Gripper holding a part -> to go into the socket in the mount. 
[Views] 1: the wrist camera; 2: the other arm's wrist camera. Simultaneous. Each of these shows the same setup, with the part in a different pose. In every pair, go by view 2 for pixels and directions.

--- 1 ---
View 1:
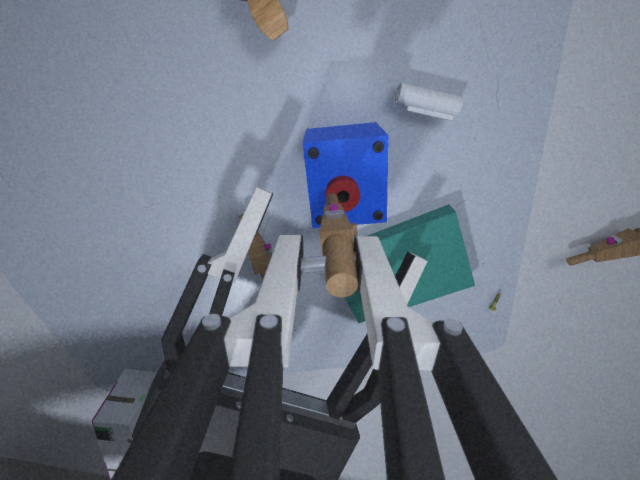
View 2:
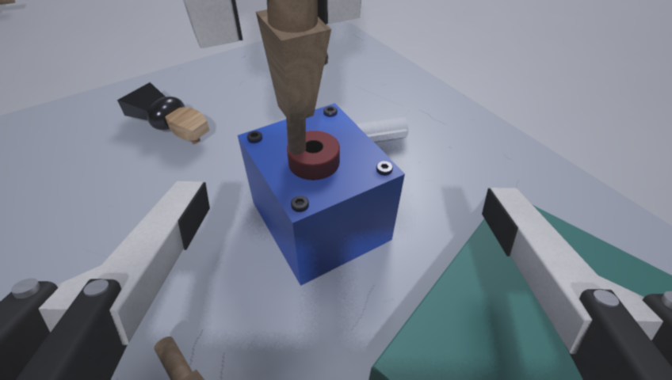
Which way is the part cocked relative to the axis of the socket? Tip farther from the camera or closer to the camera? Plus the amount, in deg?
3.1° farther
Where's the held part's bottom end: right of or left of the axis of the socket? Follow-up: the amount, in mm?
6 mm left
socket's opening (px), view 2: (313, 146)
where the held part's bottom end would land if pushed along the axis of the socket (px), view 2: (297, 152)
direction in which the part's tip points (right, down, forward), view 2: [-0.06, 0.64, 0.77]

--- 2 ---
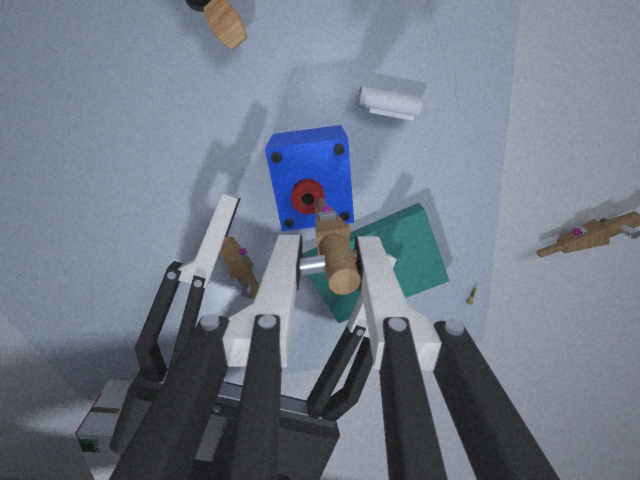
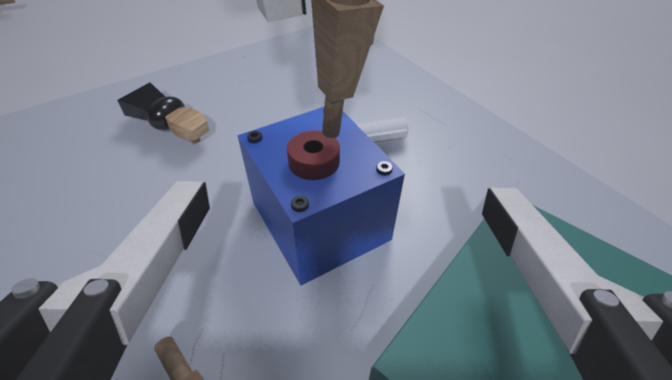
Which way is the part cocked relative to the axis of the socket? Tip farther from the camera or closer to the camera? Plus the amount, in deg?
1.1° closer
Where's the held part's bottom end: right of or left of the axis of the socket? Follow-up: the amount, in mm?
6 mm right
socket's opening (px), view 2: (313, 146)
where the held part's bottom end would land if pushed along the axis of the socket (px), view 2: (330, 142)
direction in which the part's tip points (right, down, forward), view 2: [-0.10, 0.69, 0.72]

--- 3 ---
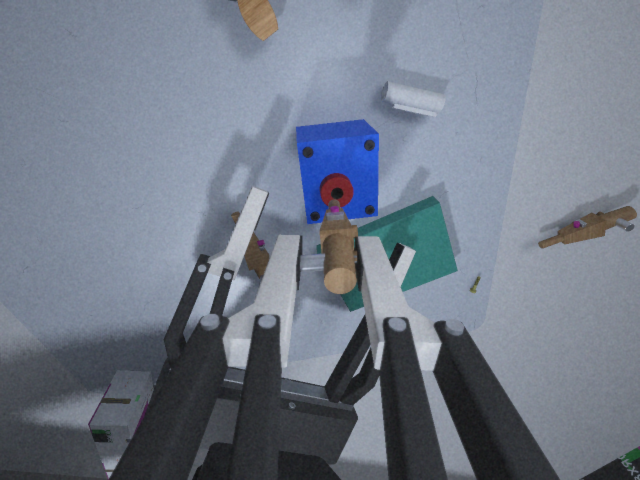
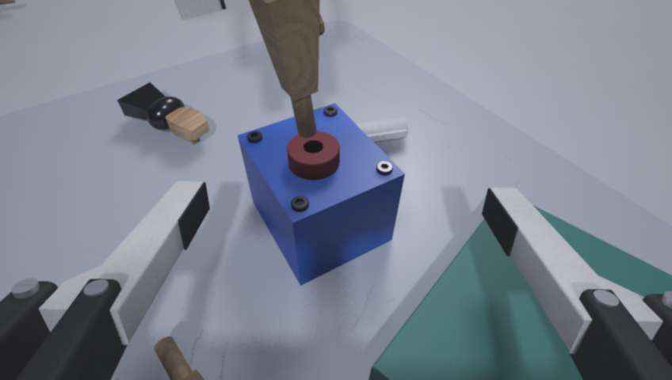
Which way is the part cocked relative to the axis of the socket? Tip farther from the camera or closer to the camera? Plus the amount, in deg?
0.9° closer
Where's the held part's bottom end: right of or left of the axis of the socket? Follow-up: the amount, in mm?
2 mm left
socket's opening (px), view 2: (313, 146)
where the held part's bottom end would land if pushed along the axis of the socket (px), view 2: (308, 153)
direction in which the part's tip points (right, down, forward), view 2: [0.09, 0.68, 0.73]

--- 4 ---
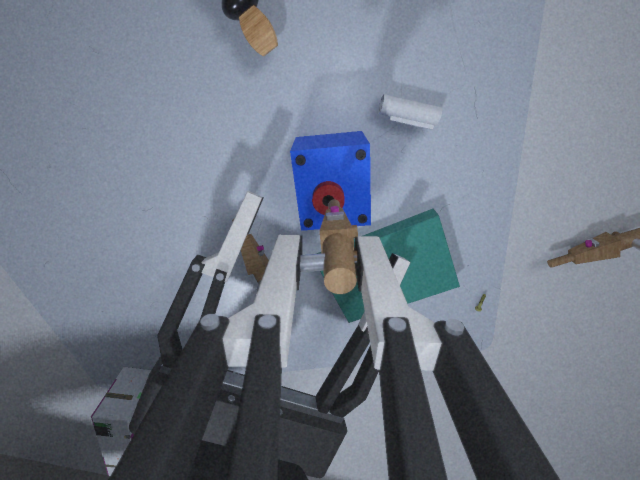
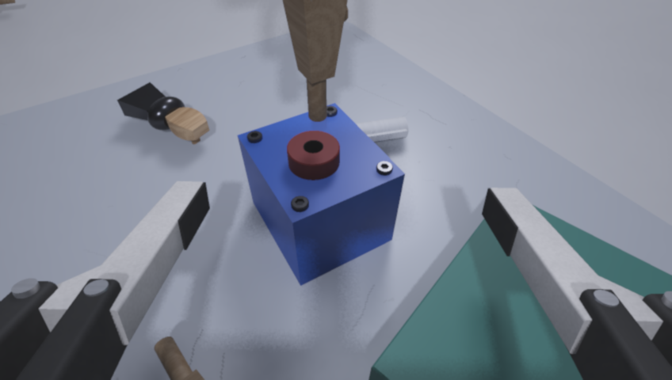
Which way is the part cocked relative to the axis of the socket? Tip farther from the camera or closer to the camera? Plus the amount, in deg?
0.0°
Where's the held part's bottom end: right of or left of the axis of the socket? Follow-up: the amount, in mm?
2 mm right
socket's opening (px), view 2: (313, 146)
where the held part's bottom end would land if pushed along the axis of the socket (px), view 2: (318, 140)
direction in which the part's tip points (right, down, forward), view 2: [-0.01, 0.68, 0.74]

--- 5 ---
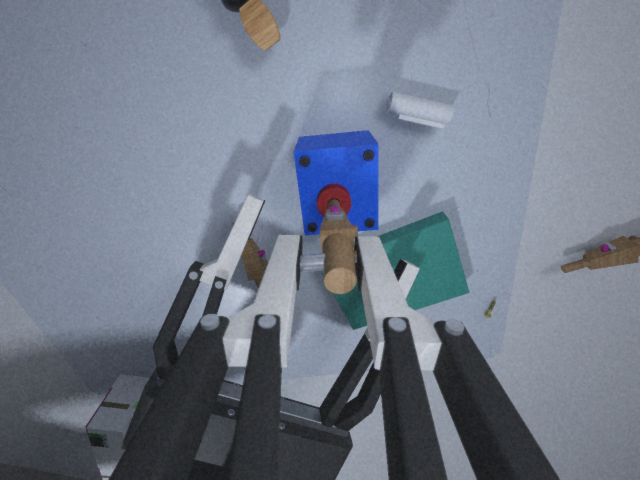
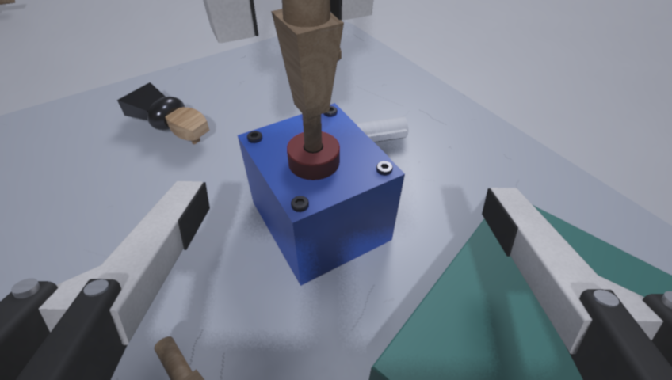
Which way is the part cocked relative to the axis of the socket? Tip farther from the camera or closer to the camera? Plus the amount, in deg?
0.0°
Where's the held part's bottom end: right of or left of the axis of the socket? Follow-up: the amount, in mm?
0 mm
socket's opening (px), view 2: (313, 146)
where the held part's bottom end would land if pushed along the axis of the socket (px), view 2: (313, 146)
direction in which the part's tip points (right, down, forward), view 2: [-0.01, 0.68, 0.74]

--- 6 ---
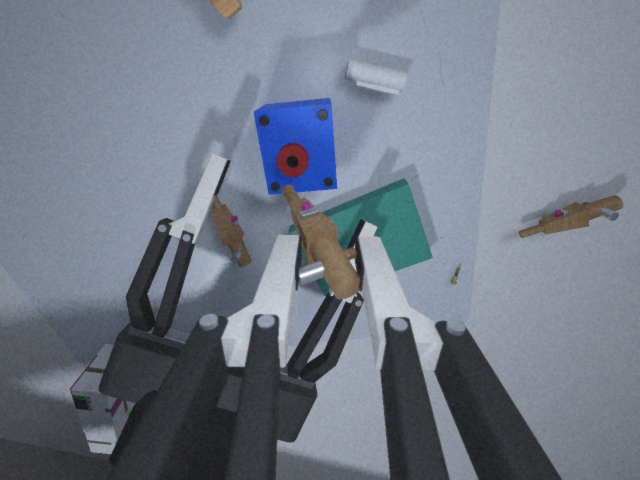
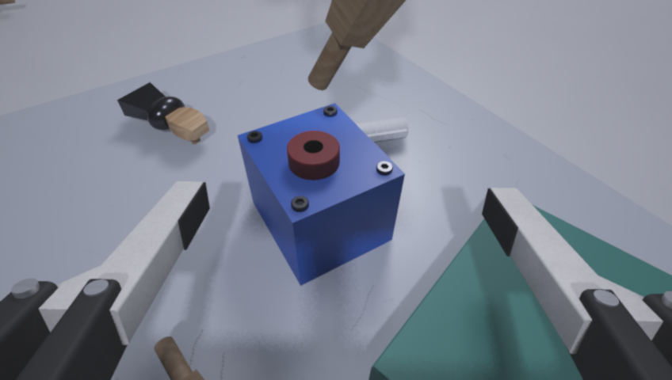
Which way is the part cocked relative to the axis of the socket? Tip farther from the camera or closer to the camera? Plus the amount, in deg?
4.1° farther
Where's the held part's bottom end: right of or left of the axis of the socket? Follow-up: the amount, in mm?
2 mm right
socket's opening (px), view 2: (313, 146)
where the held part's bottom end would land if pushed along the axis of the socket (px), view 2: (319, 158)
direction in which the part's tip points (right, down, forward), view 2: [-0.47, 0.57, 0.68]
